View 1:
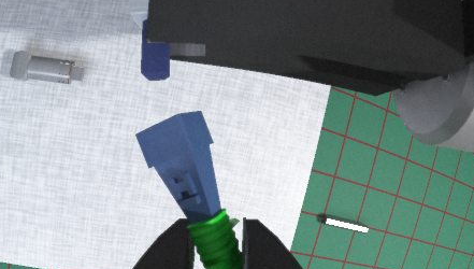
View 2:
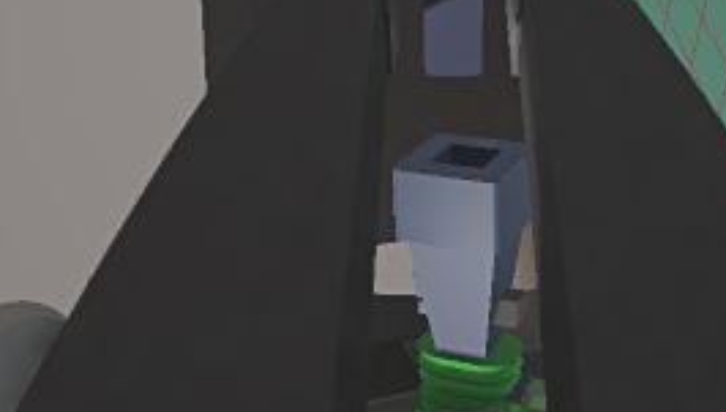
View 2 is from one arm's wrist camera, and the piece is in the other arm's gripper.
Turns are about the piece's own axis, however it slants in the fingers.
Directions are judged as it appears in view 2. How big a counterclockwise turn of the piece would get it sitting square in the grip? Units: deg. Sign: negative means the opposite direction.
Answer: +23

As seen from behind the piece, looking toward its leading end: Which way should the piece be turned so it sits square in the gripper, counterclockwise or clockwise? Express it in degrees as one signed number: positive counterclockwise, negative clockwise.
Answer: -23
